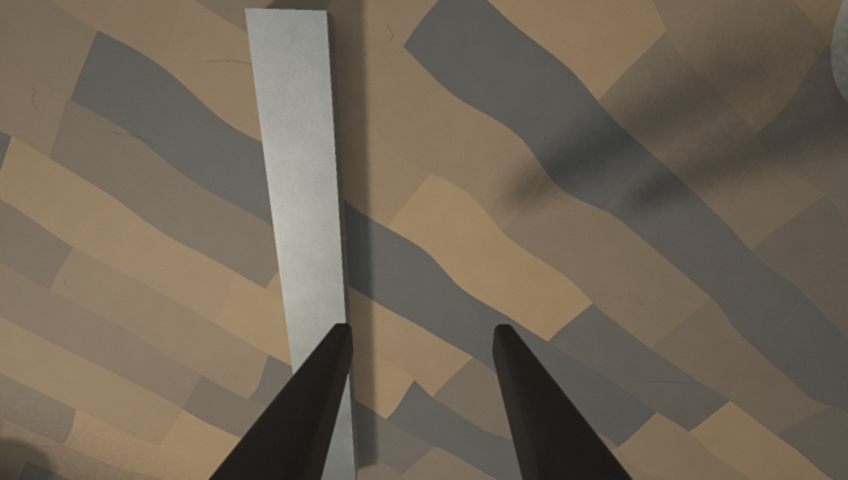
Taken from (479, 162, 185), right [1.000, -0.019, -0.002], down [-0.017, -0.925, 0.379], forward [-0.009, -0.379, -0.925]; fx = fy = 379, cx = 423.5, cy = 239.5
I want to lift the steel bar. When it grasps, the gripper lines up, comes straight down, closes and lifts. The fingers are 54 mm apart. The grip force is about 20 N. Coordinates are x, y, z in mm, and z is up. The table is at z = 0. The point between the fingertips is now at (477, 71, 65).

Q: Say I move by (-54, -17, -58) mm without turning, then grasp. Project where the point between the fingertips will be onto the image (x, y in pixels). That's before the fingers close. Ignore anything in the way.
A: (324, 301)

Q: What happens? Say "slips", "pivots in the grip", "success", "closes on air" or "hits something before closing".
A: success

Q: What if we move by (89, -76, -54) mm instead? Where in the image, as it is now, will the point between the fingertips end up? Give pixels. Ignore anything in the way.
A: (576, 387)

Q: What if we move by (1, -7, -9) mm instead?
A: (426, 339)
